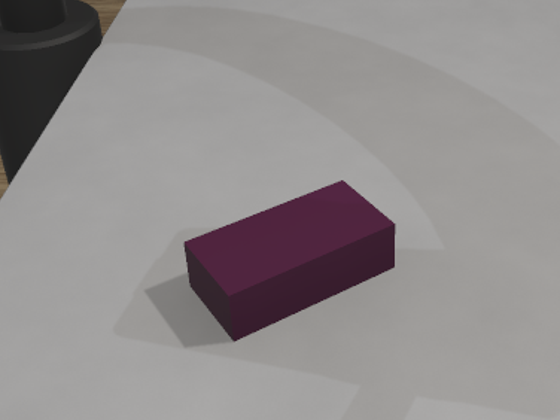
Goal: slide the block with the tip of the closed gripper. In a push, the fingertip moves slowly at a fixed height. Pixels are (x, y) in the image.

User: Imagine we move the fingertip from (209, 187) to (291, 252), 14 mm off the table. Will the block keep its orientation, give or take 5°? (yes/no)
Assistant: yes
